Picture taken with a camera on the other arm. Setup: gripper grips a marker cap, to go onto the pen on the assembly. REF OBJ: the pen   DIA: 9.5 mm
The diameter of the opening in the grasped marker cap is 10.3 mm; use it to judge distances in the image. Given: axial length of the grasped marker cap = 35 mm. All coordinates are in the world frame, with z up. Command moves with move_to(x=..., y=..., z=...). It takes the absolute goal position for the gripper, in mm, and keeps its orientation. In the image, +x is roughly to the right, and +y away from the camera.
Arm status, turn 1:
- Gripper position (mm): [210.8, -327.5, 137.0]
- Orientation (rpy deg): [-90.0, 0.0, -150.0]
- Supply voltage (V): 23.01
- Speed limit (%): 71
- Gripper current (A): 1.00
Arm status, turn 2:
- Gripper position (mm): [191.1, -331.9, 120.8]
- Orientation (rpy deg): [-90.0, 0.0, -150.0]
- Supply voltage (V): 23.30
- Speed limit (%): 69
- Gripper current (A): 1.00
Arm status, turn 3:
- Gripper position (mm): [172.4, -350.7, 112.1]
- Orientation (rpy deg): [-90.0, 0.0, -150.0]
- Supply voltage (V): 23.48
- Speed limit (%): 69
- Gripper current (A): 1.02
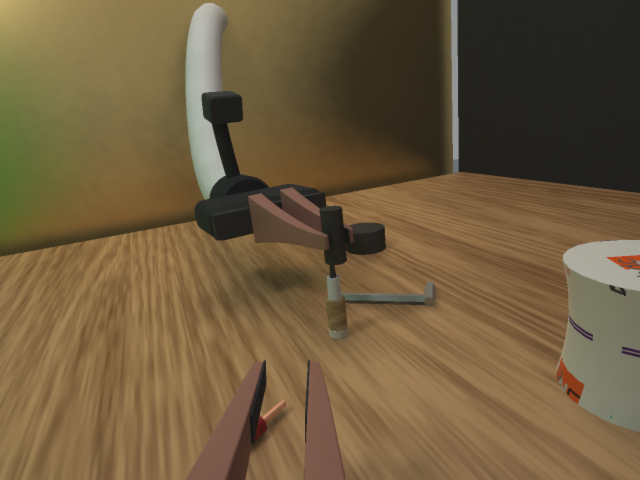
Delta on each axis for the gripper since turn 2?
[-18.7, -18.8, -8.7]
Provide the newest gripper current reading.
1.02 A
